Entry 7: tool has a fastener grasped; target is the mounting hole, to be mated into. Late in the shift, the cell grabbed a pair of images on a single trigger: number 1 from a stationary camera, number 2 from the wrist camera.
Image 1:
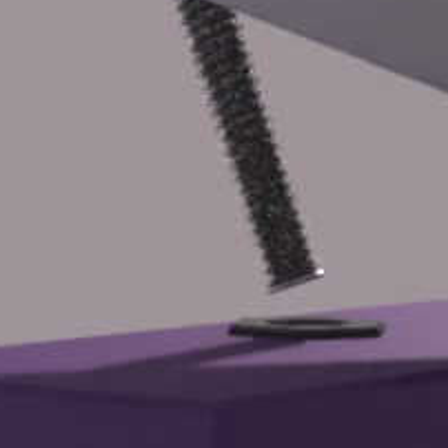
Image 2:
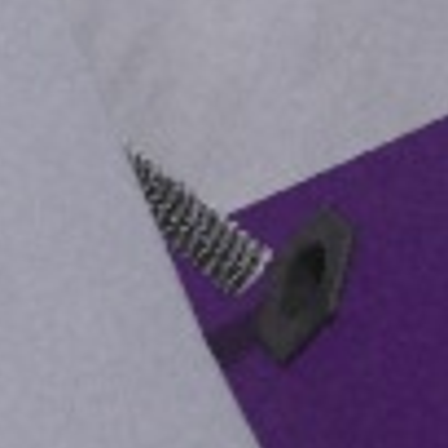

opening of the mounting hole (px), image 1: (307, 322)
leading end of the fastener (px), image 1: (296, 285)
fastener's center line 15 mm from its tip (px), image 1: (247, 135)
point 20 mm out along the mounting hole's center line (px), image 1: (310, 112)
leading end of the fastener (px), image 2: (254, 275)
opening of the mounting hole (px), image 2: (299, 281)
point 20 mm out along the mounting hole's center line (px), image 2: (118, 198)
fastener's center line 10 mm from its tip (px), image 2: (172, 211)
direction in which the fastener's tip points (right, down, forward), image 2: [0.79, 0.61, -0.04]
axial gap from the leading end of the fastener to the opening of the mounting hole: 3.7 mm
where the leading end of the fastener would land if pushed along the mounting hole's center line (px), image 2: (286, 290)
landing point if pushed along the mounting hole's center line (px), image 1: (296, 324)
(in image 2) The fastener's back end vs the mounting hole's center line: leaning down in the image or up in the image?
up
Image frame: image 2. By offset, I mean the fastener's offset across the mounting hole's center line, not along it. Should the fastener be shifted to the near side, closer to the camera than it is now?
Yes
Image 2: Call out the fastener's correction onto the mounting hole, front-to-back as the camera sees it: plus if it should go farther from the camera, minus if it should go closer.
-2.1 mm
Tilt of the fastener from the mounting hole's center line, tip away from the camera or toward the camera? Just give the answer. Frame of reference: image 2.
toward
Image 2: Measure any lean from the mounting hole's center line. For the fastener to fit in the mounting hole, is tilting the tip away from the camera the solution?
Yes
